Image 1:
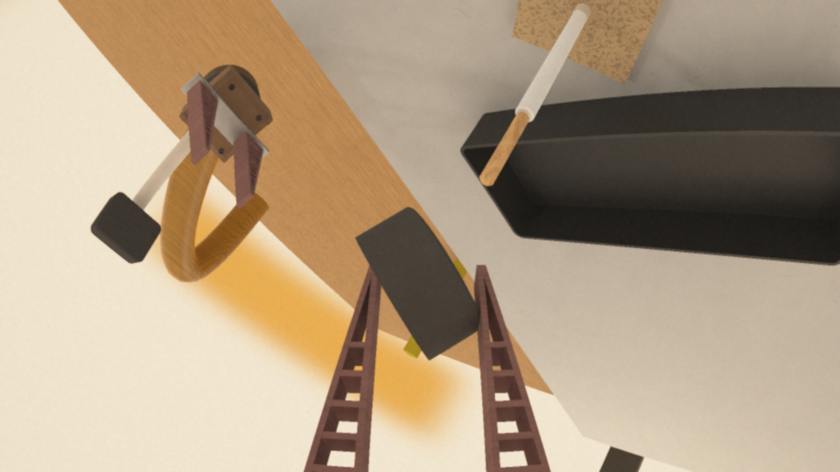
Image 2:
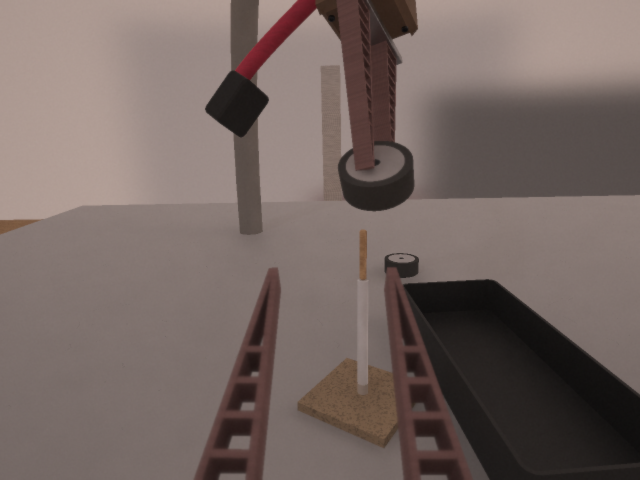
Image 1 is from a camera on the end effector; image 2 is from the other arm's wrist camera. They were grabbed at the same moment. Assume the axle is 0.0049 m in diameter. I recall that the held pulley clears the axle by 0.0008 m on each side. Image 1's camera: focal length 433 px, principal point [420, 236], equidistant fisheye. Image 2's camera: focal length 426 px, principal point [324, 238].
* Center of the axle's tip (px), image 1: [485, 182]
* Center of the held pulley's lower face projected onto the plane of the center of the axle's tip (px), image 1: [484, 200]
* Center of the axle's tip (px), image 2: [363, 229]
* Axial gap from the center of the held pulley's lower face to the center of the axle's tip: 28 mm
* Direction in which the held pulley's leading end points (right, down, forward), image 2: [0.19, 0.68, 0.70]
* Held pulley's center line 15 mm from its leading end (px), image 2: [375, 168]
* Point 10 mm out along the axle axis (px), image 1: [471, 205]
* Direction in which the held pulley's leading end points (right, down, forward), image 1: [0.86, -0.51, 0.10]
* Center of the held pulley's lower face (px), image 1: [445, 267]
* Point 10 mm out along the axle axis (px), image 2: [363, 215]
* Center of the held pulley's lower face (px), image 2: [378, 187]
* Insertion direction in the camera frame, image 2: [0.02, 0.96, 0.27]
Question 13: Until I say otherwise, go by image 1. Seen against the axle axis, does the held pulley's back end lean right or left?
Left
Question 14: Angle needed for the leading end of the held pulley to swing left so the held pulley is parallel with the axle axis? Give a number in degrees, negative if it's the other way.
28.1
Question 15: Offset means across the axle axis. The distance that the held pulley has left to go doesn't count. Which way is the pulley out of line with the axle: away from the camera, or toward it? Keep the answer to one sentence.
It is out of line away from the camera.
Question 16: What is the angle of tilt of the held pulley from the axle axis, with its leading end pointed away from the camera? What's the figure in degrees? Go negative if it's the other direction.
-14.0
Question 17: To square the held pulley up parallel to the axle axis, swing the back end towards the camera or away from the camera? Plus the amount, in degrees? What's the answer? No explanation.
Towards, 14.0 deg
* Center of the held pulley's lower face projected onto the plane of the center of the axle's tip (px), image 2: [377, 231]
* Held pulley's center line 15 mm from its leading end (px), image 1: [404, 291]
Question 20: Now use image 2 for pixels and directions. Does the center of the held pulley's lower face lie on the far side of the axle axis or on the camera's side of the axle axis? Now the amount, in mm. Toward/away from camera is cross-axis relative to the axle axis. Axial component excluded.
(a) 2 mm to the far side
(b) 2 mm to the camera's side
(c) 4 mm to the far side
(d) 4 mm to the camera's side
d
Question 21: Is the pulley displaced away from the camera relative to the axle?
No
